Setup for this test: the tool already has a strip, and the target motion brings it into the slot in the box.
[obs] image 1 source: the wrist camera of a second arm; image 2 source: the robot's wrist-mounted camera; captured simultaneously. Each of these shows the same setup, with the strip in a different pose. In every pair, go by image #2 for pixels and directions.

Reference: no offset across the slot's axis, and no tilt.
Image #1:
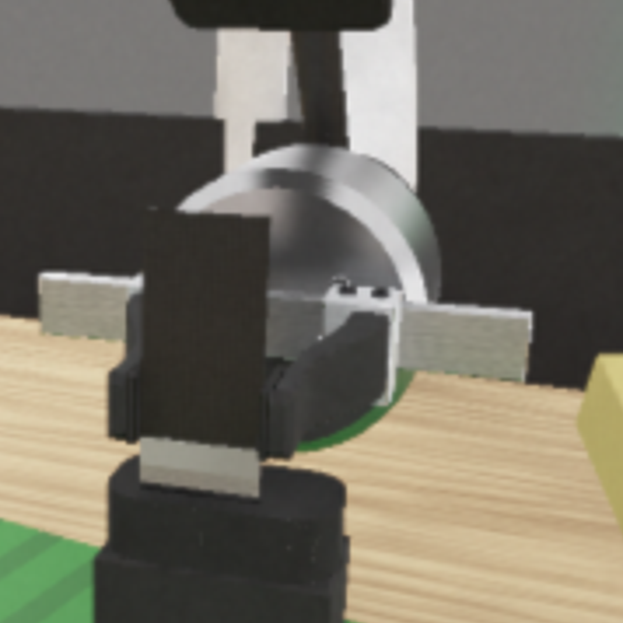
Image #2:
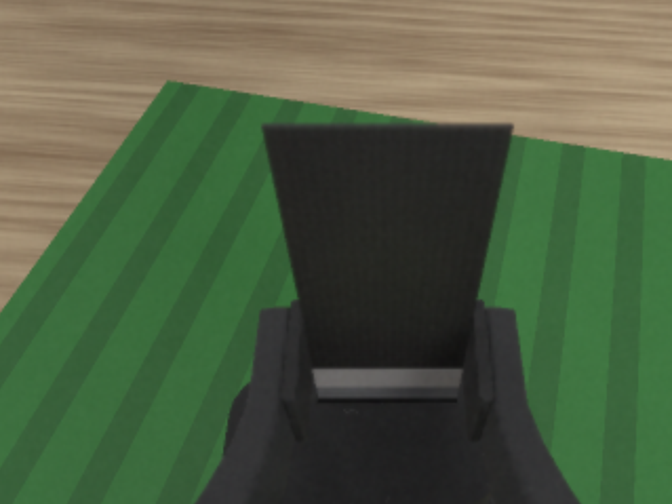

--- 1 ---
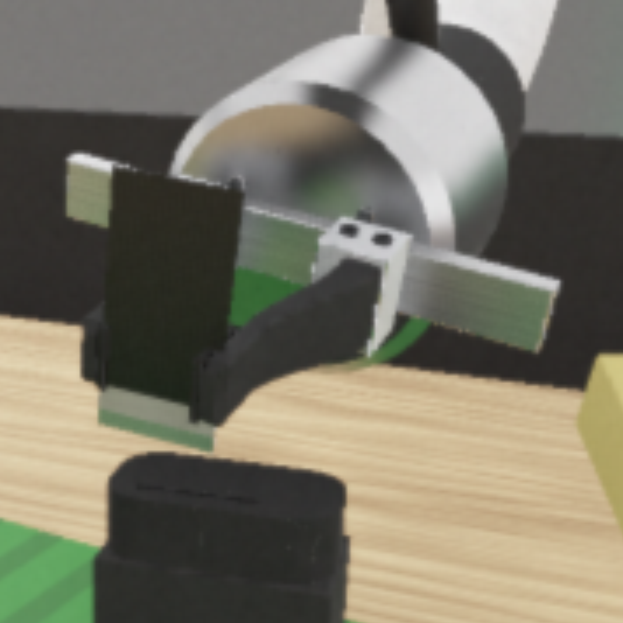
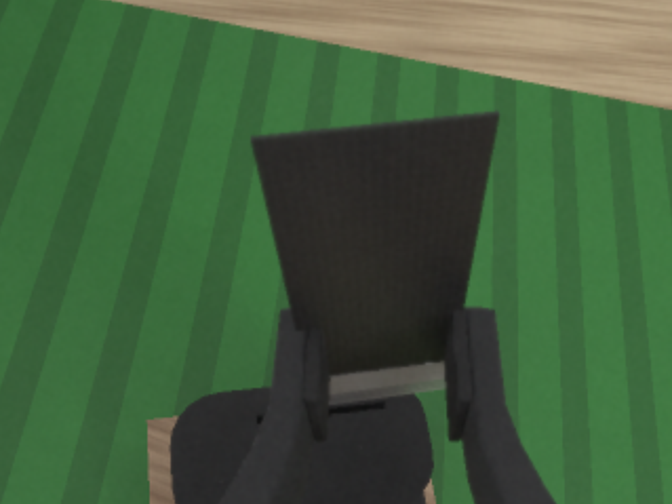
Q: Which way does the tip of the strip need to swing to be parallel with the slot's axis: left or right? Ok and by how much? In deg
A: 12° left

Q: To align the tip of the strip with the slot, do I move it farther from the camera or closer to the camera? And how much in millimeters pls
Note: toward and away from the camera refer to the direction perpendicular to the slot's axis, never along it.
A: 3.5 mm closer
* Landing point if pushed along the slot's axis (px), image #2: (373, 412)

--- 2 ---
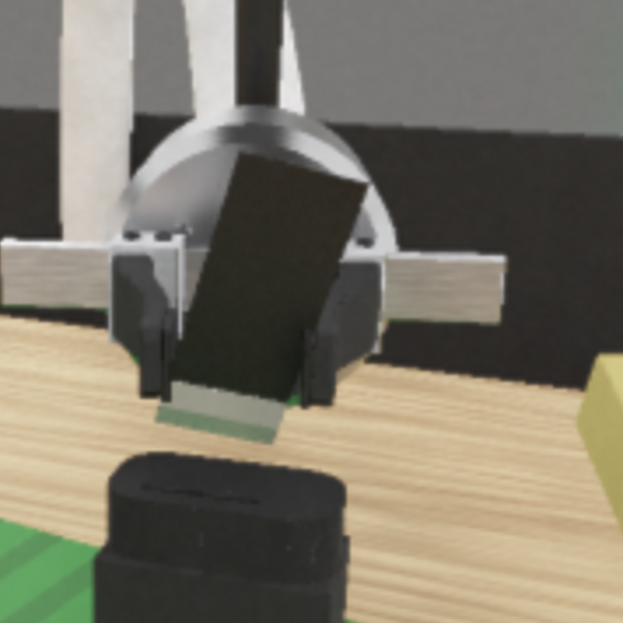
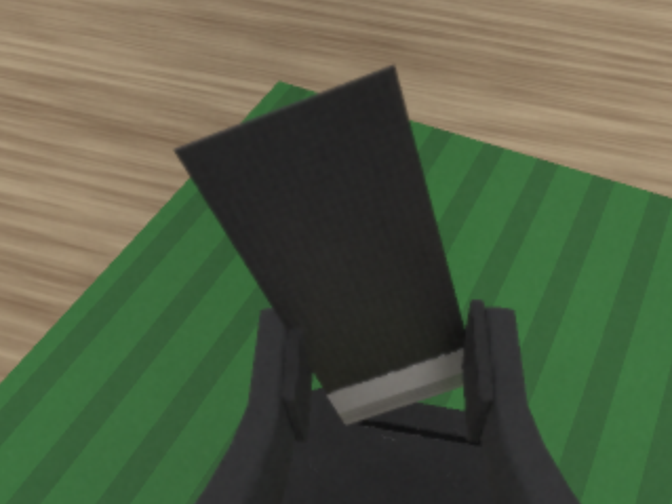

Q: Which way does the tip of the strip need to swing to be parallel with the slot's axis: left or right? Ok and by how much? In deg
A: 16° left

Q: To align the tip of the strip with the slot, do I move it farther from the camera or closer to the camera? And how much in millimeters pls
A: 0.5 mm farther
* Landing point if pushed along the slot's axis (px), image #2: (408, 433)
